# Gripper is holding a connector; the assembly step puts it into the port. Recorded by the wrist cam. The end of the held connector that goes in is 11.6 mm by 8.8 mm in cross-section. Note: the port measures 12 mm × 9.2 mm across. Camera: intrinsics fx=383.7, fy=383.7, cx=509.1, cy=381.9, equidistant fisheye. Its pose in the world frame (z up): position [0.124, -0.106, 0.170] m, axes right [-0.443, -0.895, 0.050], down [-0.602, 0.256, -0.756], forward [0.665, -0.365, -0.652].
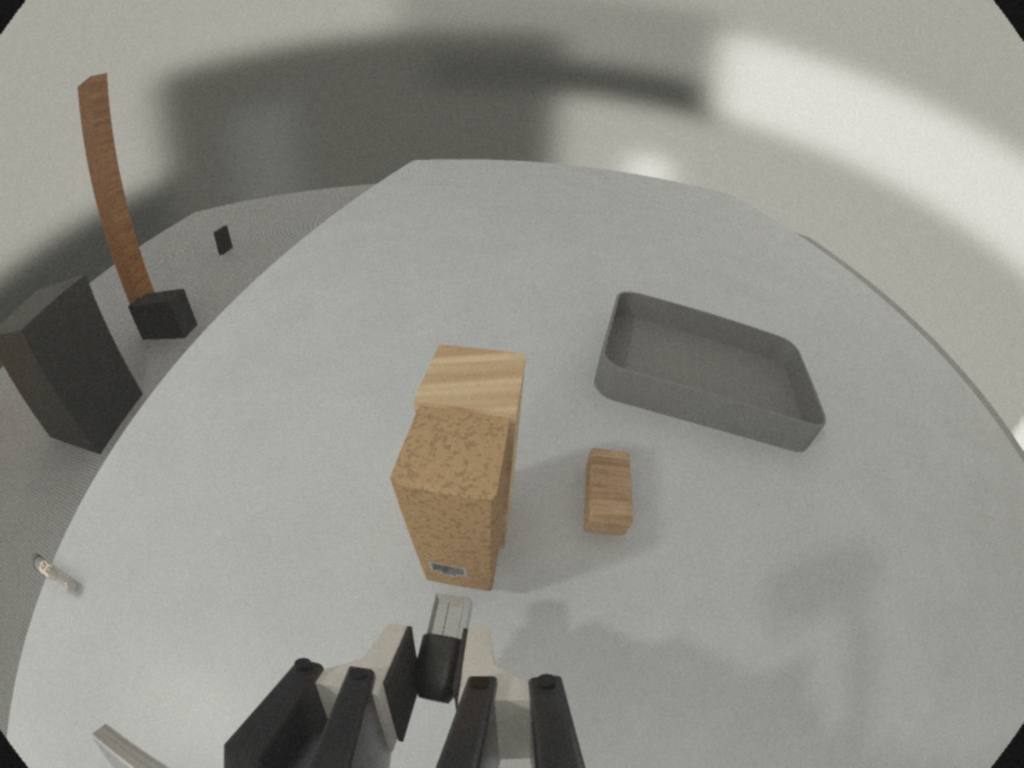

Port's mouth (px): (447, 569)
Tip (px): (454, 598)
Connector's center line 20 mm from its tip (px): (443, 654)
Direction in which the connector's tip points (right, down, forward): [0.12, -0.61, 0.78]
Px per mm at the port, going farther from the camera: 0.9
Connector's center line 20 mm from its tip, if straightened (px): (443, 654)
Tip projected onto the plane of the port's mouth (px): (462, 565)

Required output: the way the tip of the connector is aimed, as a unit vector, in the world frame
[0.84, -0.55, -0.05]

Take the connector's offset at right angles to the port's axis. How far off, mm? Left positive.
-4.6 mm

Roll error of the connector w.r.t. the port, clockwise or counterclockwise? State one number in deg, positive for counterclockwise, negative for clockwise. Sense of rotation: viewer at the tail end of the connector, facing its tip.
4

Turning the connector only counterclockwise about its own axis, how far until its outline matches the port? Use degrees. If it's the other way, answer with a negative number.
-4

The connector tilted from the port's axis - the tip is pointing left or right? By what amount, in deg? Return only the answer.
0°

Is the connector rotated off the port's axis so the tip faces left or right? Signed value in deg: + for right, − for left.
0

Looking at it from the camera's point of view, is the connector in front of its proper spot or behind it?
front

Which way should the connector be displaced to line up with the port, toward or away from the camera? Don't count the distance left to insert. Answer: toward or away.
away

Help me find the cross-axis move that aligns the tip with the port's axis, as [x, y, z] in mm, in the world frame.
[3.1, 4.7, -6.8]
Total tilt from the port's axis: 3°
